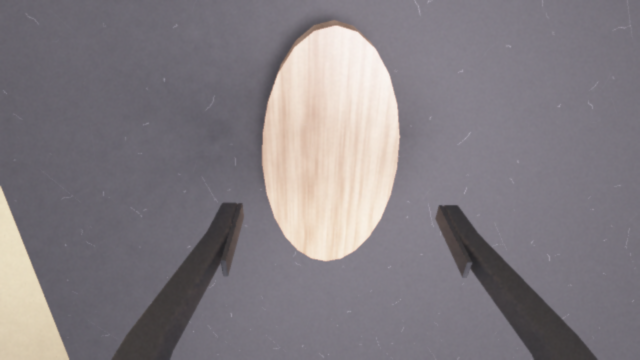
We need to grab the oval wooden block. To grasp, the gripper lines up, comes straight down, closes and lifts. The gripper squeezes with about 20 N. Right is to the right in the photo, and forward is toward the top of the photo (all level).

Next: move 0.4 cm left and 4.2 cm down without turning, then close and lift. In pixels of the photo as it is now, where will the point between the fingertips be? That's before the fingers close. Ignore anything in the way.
(329, 168)

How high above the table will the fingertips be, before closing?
2.3 cm

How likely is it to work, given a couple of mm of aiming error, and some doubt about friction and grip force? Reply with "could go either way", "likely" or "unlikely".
unlikely
